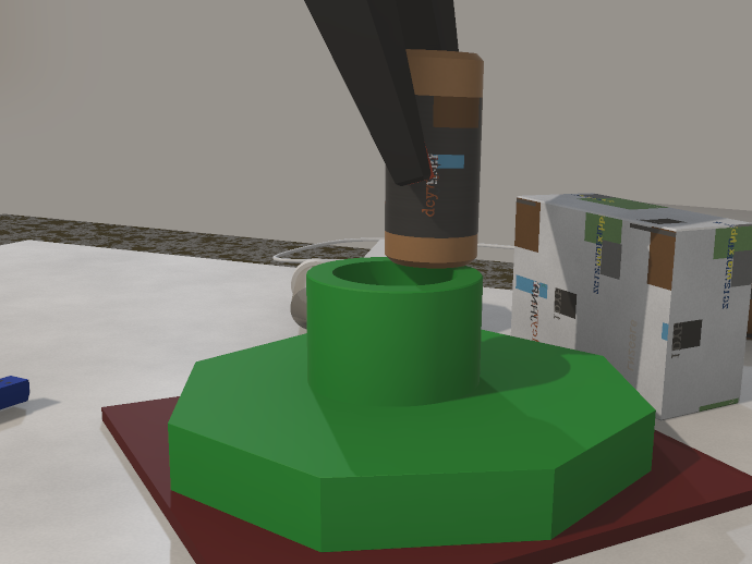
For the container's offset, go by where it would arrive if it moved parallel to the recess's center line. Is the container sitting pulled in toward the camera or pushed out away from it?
Pushed out away from the camera, 18 mm.

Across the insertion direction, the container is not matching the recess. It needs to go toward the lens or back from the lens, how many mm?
Toward the lens, 18 mm.

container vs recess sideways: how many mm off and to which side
10 mm, right
